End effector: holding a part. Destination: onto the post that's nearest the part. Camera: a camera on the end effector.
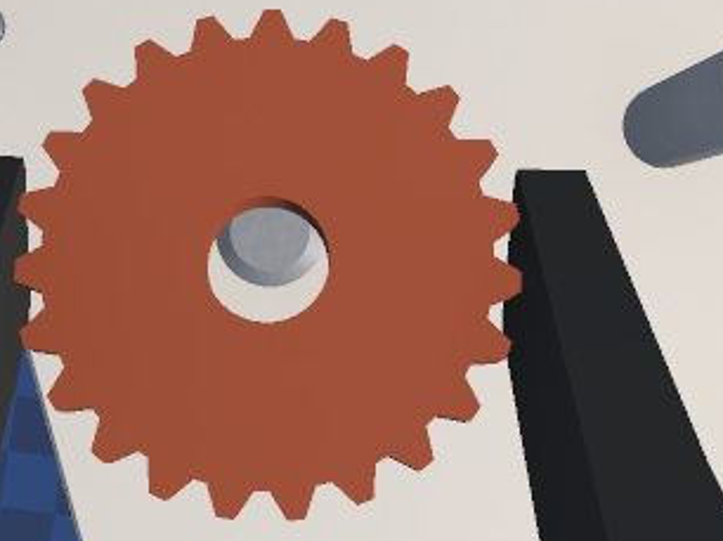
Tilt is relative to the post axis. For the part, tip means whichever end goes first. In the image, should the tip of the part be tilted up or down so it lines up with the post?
up
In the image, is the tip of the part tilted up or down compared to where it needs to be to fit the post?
down
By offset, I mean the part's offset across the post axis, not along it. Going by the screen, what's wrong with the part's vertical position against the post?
It's low
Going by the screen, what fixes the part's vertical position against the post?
Bring it higher
